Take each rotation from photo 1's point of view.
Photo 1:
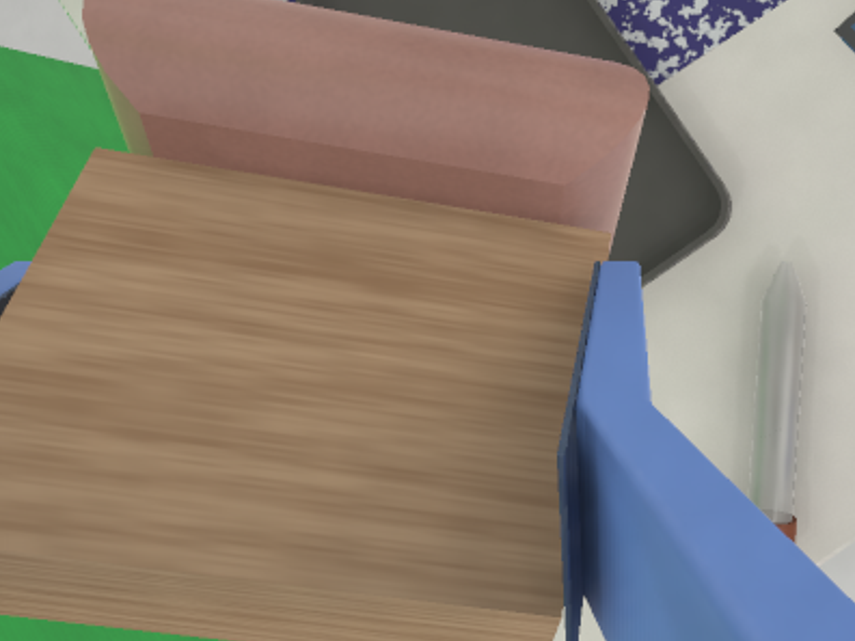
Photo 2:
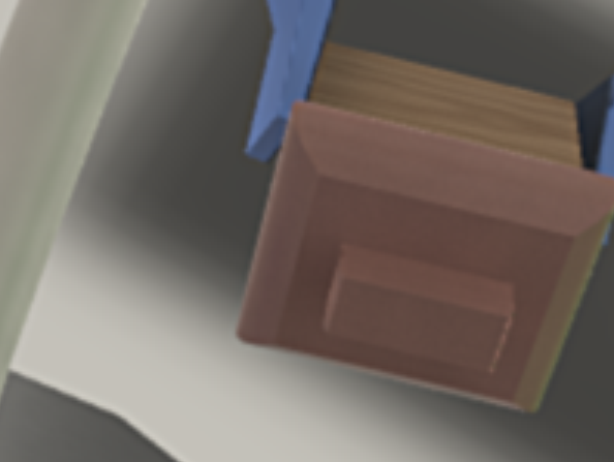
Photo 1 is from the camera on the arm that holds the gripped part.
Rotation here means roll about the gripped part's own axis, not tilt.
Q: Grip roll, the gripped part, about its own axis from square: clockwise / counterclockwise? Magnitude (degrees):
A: Clockwise, 11 degrees
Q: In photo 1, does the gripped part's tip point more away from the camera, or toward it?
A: Away
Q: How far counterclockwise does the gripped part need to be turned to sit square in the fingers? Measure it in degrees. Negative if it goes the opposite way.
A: +11
